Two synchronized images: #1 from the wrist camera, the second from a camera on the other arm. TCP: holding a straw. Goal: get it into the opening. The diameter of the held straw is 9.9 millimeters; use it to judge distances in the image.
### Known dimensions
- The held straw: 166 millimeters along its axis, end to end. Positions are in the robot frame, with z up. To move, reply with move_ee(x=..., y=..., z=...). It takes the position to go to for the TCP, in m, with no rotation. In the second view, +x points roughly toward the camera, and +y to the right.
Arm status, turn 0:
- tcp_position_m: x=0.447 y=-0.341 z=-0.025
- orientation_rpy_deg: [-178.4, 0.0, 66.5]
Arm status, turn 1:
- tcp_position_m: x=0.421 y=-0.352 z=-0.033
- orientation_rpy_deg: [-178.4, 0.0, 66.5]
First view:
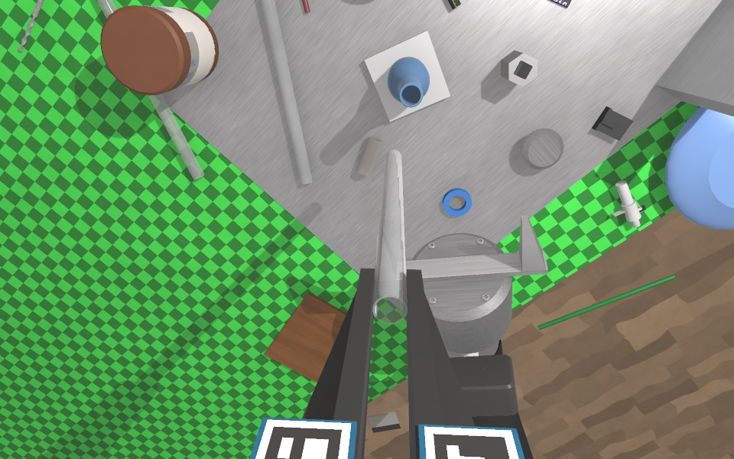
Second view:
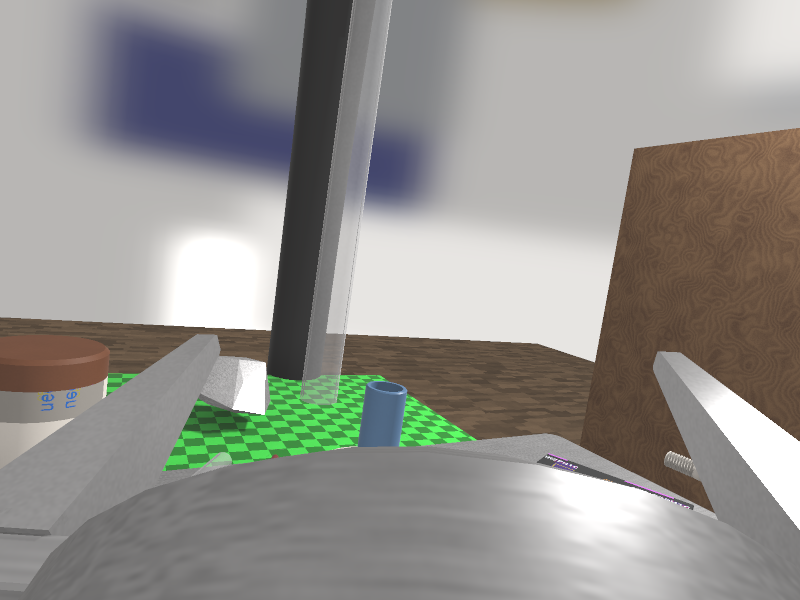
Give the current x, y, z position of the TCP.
x=0.421 y=-0.352 z=-0.033
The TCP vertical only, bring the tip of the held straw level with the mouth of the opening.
move_ee(x=0.421, y=-0.352, z=-0.036)
